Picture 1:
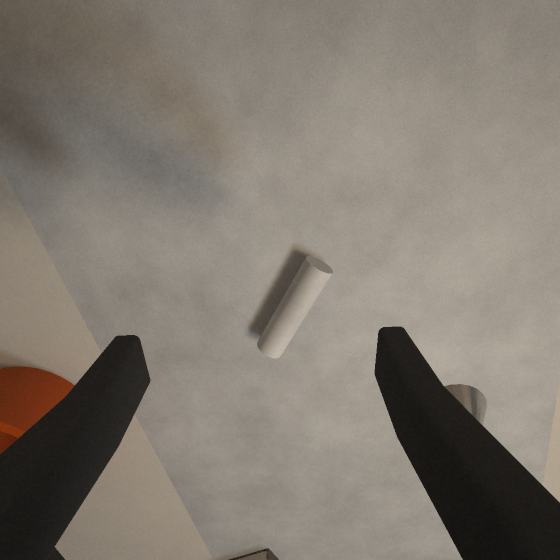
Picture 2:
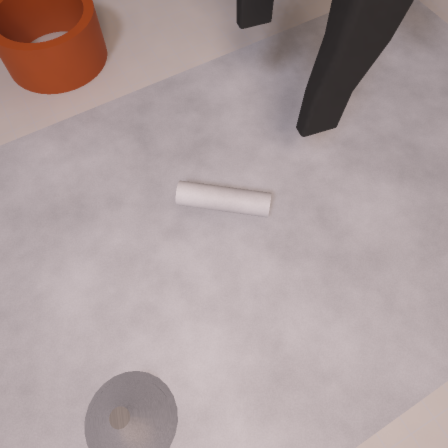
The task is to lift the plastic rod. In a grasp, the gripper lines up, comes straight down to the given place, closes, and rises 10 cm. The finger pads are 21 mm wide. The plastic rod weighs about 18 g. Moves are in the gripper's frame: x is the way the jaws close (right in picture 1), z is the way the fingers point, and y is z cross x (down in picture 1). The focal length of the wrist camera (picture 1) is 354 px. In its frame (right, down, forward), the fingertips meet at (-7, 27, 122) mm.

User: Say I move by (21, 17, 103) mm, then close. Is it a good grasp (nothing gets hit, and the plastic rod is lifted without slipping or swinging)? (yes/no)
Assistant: yes

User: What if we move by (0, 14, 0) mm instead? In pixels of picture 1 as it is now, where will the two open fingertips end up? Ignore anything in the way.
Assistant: (153, 391) and (373, 384)
